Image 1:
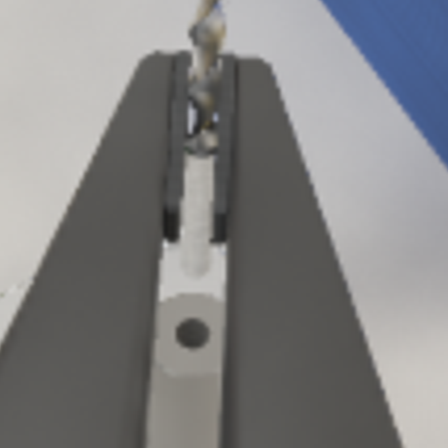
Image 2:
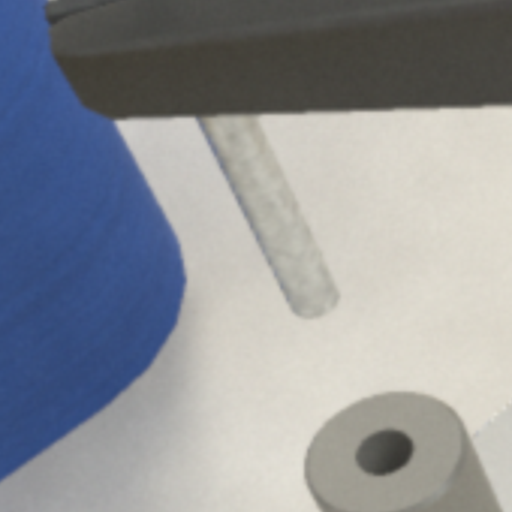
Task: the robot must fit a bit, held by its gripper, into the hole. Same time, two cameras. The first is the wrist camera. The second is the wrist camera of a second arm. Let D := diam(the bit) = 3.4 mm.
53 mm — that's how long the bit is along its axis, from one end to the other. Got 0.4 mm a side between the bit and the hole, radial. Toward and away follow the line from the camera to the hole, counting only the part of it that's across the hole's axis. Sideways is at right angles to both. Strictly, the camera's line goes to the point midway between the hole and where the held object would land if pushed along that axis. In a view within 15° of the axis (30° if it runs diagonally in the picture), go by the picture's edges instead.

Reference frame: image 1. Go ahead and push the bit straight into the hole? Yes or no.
Yes. It's lined up and straight, so slide it straight in.
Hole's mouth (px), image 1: [192, 333]
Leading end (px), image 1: [195, 266]
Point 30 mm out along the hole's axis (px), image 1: [198, 197]
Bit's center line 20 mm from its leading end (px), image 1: [200, 163]
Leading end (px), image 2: [316, 302]
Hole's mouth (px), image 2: [384, 452]
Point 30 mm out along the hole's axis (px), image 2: [242, 164]
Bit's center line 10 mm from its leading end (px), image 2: [266, 200]
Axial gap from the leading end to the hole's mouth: 17 mm
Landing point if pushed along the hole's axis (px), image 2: [389, 451]
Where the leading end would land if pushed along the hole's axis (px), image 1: [192, 336]
